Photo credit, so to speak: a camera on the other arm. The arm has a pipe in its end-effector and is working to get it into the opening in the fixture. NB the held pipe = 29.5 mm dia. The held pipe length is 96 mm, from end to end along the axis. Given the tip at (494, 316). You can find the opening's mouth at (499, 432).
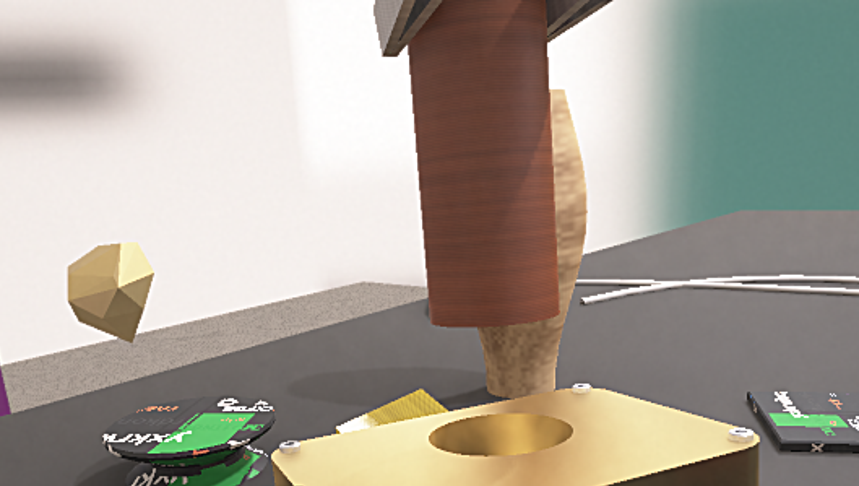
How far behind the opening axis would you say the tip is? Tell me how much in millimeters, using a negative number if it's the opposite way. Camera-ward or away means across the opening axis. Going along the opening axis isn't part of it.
-1.8

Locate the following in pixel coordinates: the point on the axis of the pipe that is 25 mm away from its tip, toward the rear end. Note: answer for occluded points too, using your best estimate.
(487, 204)

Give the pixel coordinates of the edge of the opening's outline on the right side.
(572, 428)

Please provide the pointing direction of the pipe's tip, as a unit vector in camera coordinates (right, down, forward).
[0.09, 0.97, 0.22]

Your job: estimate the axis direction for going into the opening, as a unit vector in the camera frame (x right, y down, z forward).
[0.09, 0.97, 0.22]

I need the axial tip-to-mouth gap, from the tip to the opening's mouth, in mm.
28.2

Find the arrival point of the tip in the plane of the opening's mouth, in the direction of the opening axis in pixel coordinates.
(502, 435)

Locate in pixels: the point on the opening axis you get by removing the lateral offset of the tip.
(492, 315)
